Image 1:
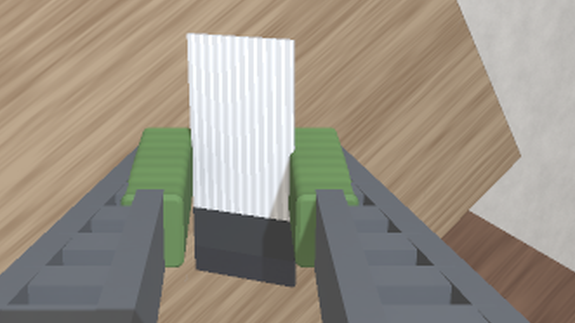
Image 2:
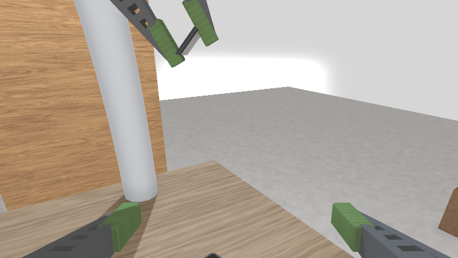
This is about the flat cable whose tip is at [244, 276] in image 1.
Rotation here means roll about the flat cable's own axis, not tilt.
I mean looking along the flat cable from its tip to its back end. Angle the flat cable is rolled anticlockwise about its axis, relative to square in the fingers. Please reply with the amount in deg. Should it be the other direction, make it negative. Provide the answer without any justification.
21.0
